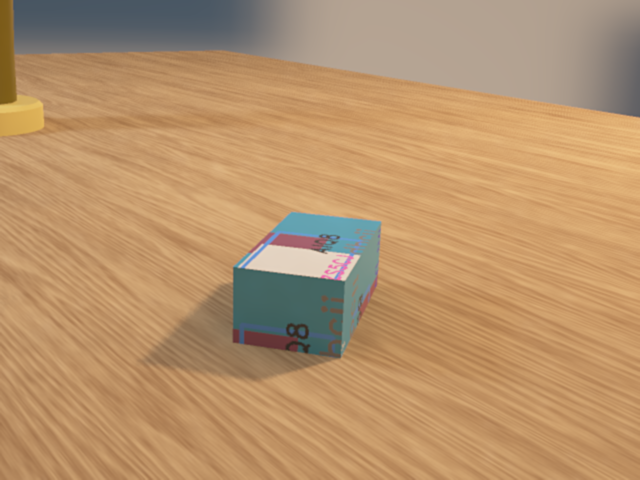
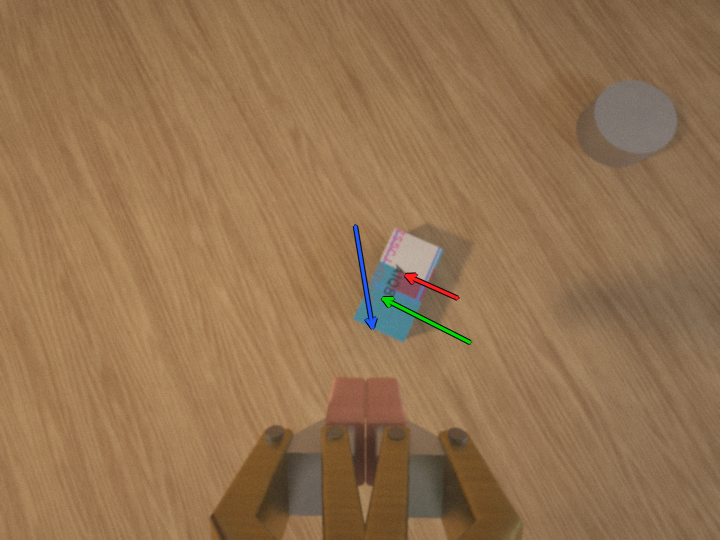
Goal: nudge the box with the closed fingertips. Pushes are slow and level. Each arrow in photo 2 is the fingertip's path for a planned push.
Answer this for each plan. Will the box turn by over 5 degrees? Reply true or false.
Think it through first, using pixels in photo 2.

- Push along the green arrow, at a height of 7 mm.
Center of mass: (397, 286)
Path: (469, 342) to (383, 298)
Looking along the push, its line passes 12 mm left of the center of mass.
Pushing on the left turns it clockwise.
Answer: true
